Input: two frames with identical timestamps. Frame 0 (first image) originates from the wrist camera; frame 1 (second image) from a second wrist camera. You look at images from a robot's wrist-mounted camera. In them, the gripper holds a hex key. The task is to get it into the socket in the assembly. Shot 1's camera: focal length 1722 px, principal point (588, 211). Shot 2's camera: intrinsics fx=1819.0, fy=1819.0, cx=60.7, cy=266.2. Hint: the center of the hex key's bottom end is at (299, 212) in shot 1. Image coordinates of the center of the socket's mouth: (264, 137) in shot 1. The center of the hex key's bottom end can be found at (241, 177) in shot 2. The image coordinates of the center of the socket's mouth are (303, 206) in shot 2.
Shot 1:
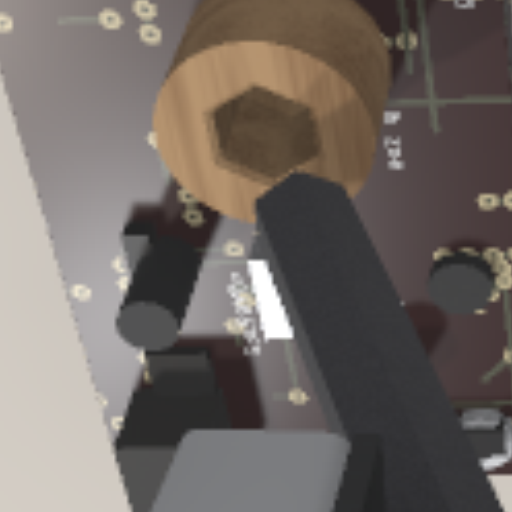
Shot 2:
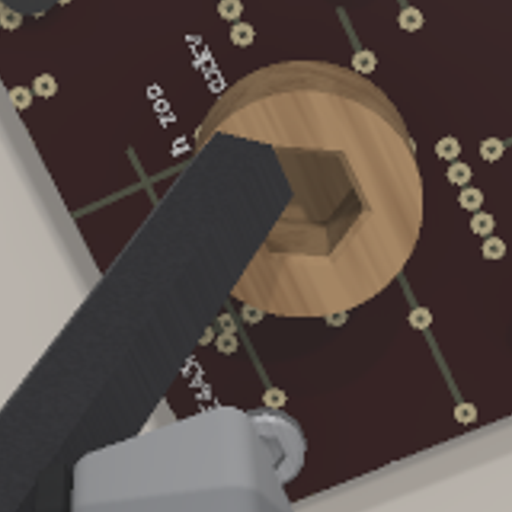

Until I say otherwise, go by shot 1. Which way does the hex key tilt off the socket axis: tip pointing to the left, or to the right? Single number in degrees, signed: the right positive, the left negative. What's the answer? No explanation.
-18
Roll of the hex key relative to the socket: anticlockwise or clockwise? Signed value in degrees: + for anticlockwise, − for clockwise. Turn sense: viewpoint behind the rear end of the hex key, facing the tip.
-4
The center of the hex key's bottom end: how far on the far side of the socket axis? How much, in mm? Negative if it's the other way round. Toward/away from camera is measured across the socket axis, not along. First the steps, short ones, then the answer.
Shot 1: tip at (299, 212), socket at (264, 137)
Shot 2: tip at (241, 177), socket at (303, 206)
Let g be the gap along the axis, d the offset away from shot 1's camera, and s the offset to the right in shot 1
s ≈ 4.0 mm
In shot 1 it looks 4.5 mm out along the axis: 0.59 g + 0.81 d - 0.02 s = 4.5
In shot 2 it looks -2.1 mm out along the axis: 0.28 g - 0.96 d + 0.02 s = -2.1
Solving: g = 3.3 mm, d = 3.2 mm
Answer: +3.2
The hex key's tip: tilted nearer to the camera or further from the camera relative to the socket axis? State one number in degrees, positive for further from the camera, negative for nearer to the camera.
+13
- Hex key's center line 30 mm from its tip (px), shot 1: (406, 454)
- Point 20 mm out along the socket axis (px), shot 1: (210, 311)
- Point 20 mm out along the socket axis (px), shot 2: (305, 301)
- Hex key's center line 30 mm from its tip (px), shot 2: (61, 433)
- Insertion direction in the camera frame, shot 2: [0.12, -0.31, 0.94]
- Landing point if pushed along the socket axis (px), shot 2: (242, 164)
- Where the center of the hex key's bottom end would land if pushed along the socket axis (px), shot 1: (306, 185)
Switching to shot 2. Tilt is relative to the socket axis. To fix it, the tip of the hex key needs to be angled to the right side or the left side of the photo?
It needs to be angled to the left side.
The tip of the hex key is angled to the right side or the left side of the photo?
It is angled to the right side.
